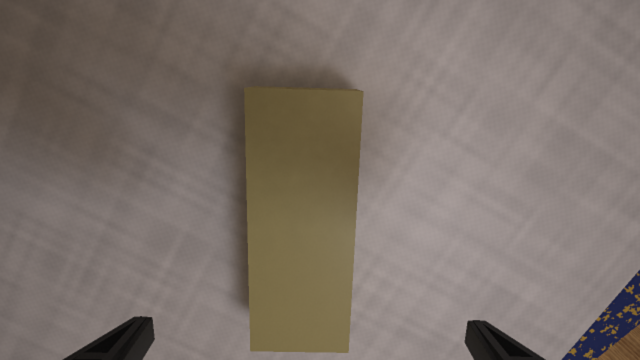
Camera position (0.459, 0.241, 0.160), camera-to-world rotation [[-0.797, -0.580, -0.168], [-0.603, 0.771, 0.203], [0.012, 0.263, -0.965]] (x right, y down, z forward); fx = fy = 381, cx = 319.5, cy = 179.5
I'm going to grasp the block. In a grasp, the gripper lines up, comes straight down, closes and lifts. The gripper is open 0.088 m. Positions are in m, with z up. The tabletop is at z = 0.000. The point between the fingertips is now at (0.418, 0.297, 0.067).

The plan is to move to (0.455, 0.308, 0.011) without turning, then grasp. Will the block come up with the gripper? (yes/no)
no

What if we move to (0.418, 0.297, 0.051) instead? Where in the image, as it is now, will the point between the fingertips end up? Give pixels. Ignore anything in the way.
(311, 295)
